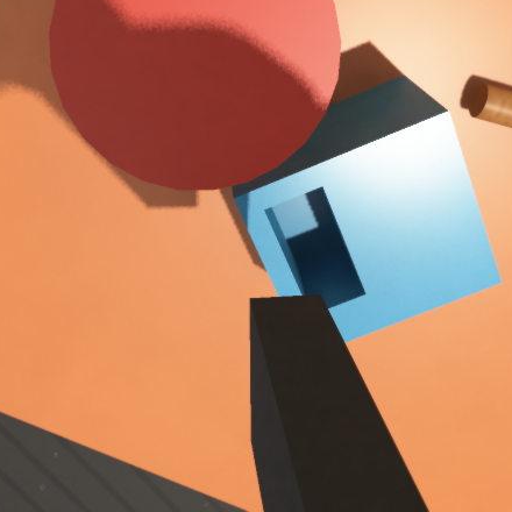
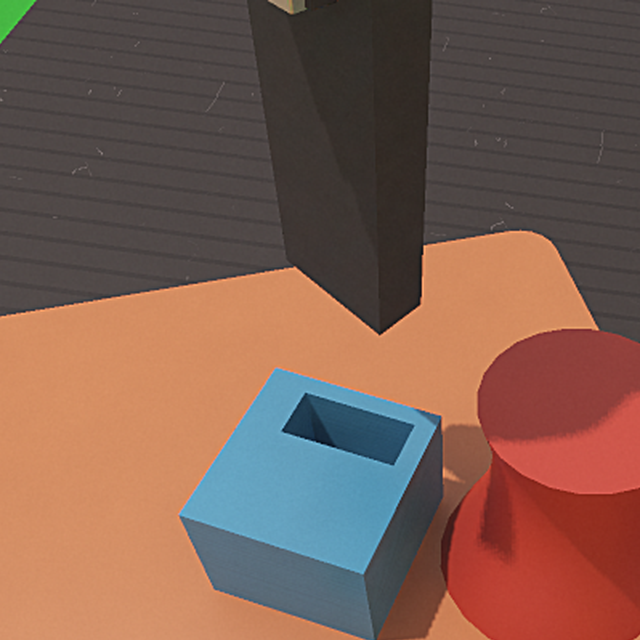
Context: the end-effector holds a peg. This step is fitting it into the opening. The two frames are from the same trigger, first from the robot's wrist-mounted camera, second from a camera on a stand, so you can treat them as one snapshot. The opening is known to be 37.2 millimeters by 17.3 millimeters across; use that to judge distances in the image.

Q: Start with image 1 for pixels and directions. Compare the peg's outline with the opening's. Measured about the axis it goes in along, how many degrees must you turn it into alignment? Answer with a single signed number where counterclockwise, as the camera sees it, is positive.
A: +22 degrees

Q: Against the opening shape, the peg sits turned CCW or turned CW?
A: CW

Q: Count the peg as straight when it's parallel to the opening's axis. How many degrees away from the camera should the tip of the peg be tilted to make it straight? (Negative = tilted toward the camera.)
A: -6°

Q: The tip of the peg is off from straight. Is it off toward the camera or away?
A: away

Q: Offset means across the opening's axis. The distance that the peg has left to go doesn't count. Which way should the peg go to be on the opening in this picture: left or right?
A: right

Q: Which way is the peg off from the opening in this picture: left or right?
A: left

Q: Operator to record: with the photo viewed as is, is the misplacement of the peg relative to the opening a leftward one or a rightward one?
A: Leftward

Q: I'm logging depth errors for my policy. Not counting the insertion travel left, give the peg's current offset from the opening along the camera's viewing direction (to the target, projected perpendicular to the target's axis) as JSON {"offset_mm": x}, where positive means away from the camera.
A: {"offset_mm": 2}

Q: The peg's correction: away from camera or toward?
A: Toward the camera.

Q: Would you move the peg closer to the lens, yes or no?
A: Yes

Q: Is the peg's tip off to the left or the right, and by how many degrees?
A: The left, 4°

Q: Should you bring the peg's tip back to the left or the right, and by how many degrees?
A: The right, 4°

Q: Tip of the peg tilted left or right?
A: Left
